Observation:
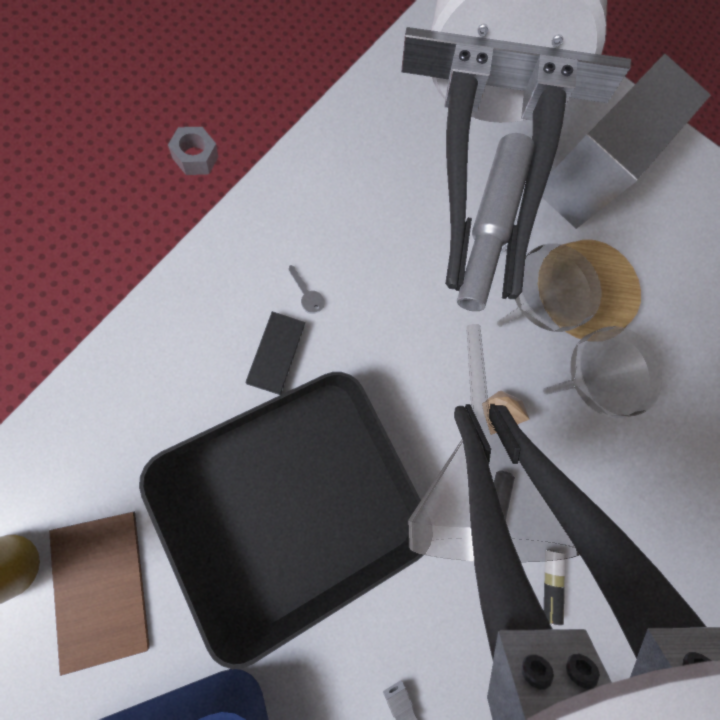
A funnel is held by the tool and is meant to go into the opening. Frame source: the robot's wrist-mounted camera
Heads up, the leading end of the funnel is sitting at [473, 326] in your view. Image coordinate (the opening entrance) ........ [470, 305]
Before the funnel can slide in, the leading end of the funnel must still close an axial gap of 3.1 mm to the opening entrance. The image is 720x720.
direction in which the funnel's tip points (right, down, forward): [-0.01, -0.97, 0.26]
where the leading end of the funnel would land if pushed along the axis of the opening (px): [475, 319]
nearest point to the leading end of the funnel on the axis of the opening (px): [468, 311]
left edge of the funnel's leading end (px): [466, 326]

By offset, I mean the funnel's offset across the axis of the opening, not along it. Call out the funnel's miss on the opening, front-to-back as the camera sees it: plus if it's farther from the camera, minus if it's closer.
+13 mm

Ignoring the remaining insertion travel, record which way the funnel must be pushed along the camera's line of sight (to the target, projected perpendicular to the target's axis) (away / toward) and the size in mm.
Toward, 13 mm
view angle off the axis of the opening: 64°

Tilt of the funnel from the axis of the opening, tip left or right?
left

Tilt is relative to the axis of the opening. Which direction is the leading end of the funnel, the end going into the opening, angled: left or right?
left

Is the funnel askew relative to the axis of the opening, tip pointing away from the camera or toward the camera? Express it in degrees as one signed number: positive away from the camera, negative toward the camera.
-4

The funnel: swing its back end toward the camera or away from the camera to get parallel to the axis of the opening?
toward
